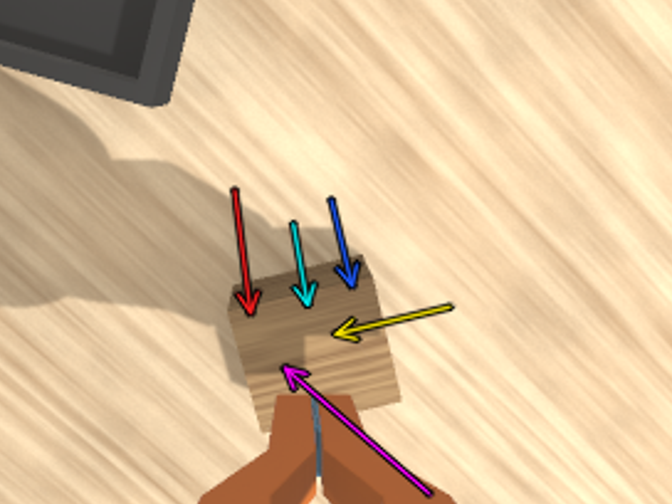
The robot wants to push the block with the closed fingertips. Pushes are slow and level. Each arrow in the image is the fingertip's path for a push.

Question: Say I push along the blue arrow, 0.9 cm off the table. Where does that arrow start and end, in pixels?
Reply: From (331, 199) to (352, 285)

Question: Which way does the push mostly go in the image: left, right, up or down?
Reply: down

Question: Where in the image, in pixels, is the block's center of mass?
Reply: (313, 340)

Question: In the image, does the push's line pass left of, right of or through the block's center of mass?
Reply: Right of it

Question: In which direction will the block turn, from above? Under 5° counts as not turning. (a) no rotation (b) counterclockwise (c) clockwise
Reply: c
